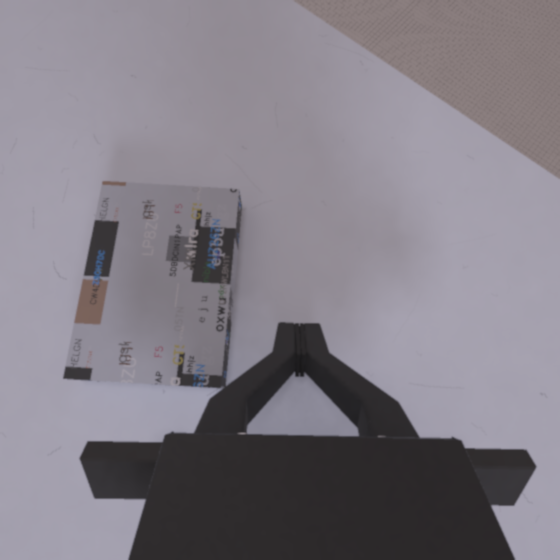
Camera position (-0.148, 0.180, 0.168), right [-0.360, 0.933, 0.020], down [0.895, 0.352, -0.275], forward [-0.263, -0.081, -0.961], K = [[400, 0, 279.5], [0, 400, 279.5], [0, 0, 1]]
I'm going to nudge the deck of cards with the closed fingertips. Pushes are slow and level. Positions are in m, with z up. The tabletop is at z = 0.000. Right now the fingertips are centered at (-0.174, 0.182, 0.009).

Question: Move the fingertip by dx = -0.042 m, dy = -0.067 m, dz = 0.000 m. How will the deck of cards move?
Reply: It slides, and turns counterclockwise by about 30° (seen from above).
